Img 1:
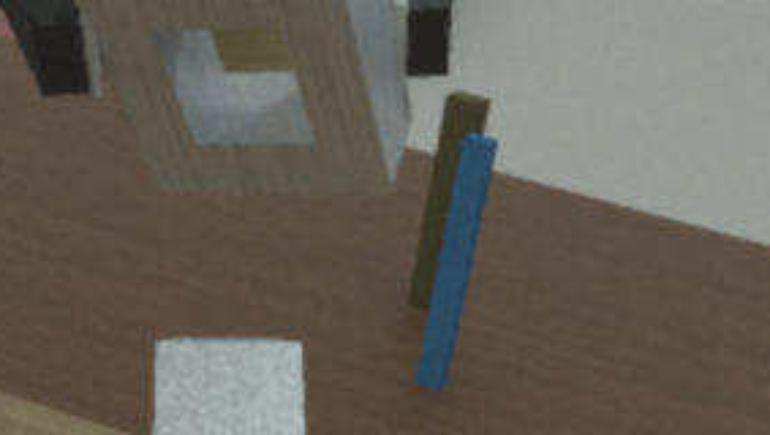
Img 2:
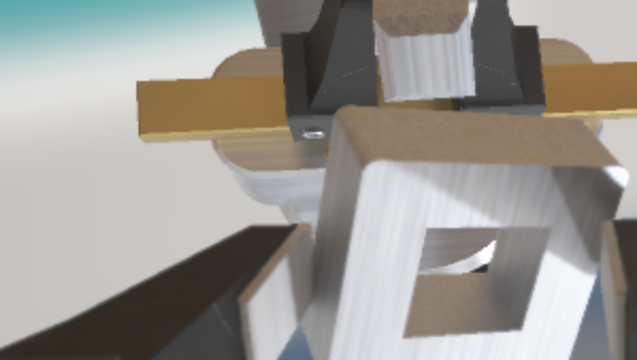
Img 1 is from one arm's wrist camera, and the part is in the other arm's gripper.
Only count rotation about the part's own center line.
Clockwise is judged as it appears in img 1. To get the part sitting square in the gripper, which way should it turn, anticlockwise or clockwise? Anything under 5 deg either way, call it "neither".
Clockwise
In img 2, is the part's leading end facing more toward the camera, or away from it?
Away
